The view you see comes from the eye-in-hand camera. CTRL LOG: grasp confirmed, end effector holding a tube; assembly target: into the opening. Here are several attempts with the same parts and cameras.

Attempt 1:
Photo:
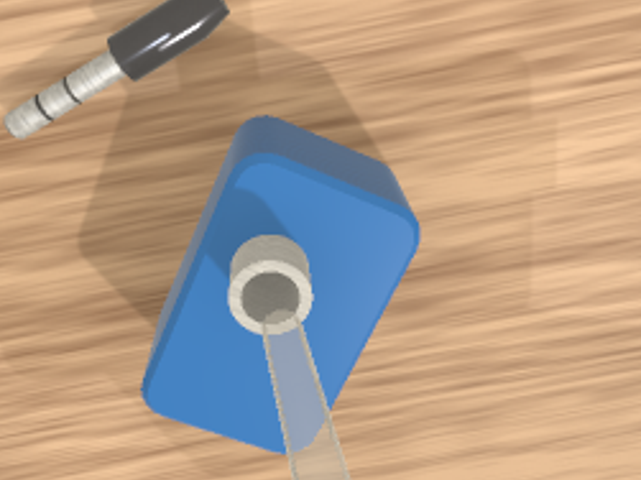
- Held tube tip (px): (281, 327)
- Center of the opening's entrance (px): (270, 298)
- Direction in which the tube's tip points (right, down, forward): [-0.16, -0.40, 0.90]

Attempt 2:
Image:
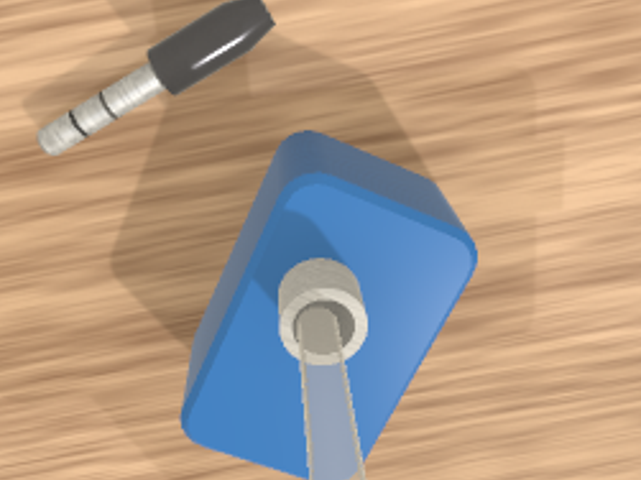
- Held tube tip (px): (317, 325)
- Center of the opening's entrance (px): (323, 327)
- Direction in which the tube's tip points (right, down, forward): [-0.05, -0.40, 0.91]
